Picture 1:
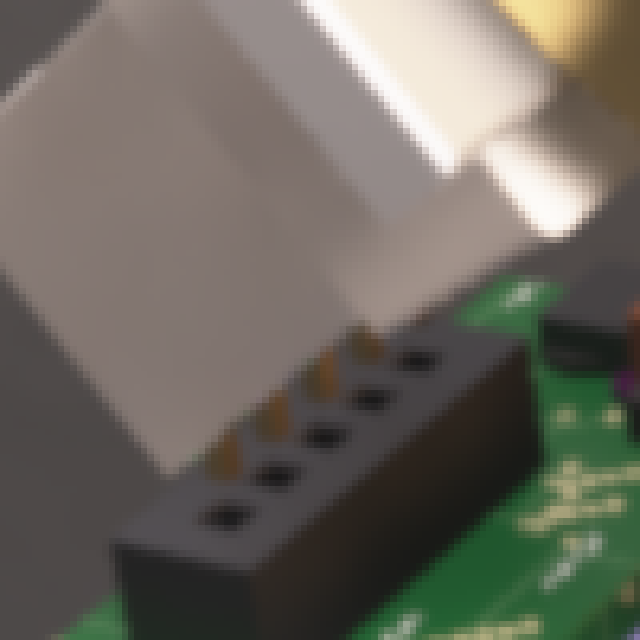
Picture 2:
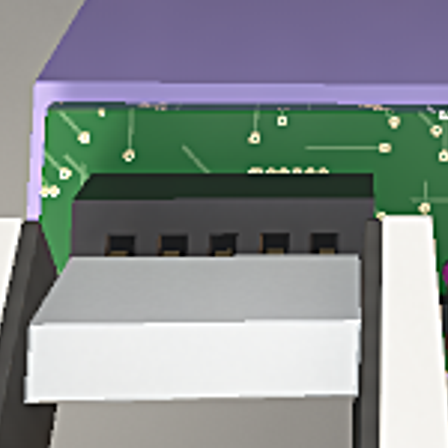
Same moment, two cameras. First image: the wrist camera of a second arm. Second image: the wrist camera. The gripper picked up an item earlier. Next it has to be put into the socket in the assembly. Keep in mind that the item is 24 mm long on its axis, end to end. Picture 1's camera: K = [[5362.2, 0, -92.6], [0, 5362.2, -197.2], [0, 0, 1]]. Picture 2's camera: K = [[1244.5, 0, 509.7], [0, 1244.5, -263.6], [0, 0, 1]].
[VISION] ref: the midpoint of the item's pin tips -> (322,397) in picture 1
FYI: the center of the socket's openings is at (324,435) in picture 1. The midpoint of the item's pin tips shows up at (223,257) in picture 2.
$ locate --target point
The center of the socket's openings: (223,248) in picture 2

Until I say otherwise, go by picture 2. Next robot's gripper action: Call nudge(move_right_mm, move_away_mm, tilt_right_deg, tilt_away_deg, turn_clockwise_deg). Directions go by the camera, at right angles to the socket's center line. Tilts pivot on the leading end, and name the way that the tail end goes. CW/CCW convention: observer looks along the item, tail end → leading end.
nudge(-0.3, 0.0, 0, 0, 0)
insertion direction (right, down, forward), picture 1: [0.16, 0.92, 0.35]
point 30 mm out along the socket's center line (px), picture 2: (186,382)
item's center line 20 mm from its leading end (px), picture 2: (200,342)
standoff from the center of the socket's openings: 2 mm
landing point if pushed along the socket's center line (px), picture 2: (226,249)
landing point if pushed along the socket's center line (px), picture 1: (328,433)

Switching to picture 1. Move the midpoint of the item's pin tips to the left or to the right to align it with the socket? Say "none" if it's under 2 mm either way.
none
